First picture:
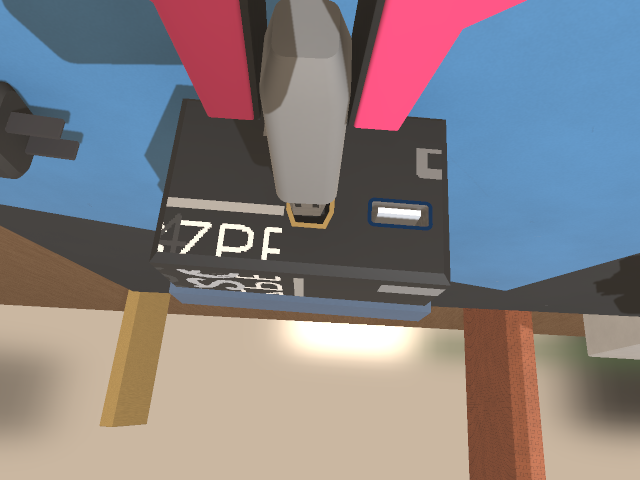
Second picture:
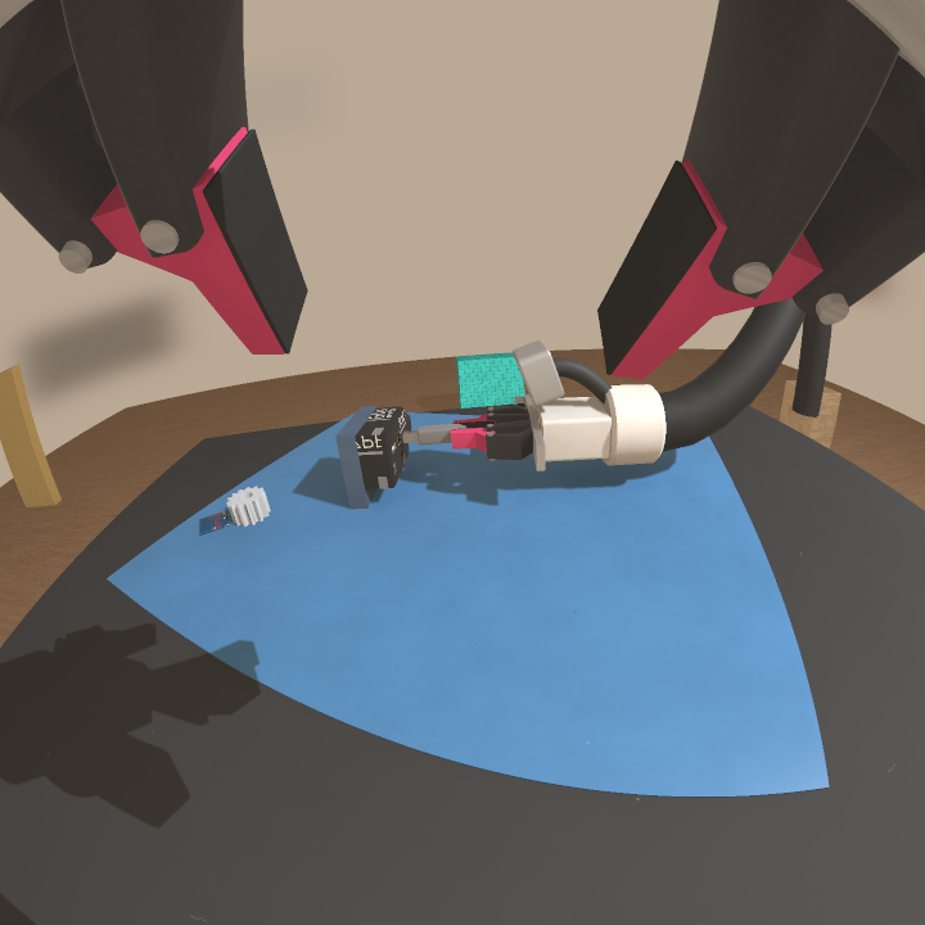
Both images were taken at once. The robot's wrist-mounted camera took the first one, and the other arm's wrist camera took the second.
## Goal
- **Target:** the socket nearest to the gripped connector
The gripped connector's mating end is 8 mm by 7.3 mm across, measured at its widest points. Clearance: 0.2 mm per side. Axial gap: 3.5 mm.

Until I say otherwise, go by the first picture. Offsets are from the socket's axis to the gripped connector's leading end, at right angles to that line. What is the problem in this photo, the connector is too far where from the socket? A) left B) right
A
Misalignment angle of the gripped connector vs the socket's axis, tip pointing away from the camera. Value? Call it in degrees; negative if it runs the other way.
1
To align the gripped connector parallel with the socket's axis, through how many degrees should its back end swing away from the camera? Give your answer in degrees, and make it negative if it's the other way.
1
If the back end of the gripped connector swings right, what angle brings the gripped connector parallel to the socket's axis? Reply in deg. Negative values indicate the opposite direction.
1
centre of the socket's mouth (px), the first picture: (310, 206)
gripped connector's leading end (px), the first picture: (307, 200)
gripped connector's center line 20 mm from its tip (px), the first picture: (307, 153)
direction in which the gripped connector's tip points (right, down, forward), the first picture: [-0.02, 0.32, 0.95]
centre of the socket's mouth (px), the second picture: (399, 437)
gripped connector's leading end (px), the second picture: (403, 437)
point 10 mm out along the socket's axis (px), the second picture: (411, 436)
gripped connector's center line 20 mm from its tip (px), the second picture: (429, 435)
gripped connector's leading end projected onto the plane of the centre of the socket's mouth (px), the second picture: (399, 437)
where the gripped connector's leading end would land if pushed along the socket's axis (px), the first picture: (307, 206)
